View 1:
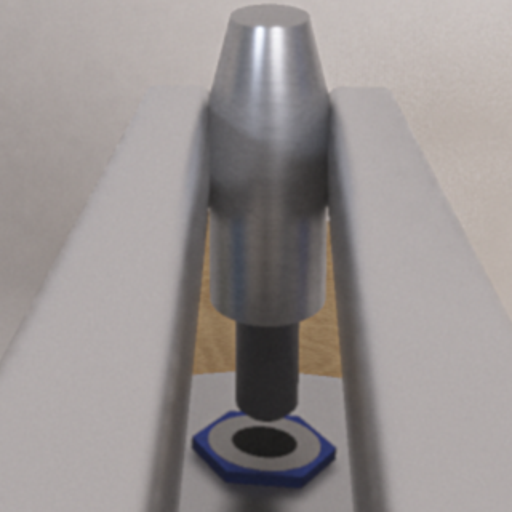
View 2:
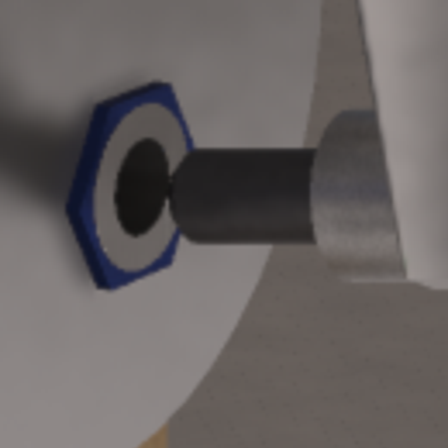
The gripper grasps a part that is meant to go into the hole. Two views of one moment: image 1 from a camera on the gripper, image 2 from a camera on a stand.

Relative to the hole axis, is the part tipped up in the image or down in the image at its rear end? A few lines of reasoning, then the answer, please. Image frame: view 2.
Tip at [184, 196]
10 mm back along its center line: [336, 195]
If it were straight, that would be at [331, 221]
The difference has a component of 26.4 px up in the image
At about 17.6 px/mm, that's 26.4 / 17.6 = 1.5 mm
Its rear end leans asin(1.5 / 10) = 9° that way, so its tip points down in the image
Final answer: Up
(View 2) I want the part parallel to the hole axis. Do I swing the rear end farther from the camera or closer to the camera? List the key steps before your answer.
If it were straight, the part would be seen about 58° from end-on
It's seen about 60° from end-on
Its rear end leans 60 - 58 = 2° farther from the camera, so its tip points closer to the camera
Final answer: Closer
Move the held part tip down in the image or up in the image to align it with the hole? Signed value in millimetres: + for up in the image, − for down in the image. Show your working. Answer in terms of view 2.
Tip at [184, 196], hole at [141, 187]
Gap along the axis ≈ 3.0 mm
Pushed straight in, it lands at [141, 189]
Its miss has a component of 2.0 px down in the image
Scale that way ≈ 17.22 px/mm
Offset = 2.0 / 17.22 = 0.1 mm
Final answer: 0.1
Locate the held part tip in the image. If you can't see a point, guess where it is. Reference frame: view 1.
[266, 409]
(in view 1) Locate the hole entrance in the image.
[264, 442]
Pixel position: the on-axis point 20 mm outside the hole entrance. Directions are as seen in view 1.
[283, 222]
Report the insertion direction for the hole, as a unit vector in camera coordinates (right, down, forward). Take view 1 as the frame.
[-0.08, 0.99, 0.14]
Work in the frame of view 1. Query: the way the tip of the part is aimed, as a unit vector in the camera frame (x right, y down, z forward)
[0.00, 0.96, 0.27]
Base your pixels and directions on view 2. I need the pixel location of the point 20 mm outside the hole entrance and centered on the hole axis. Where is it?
[437, 237]
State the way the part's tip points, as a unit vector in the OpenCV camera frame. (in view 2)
[-0.84, -0.04, 0.54]
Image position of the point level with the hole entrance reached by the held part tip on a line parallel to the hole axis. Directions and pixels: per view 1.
[264, 441]
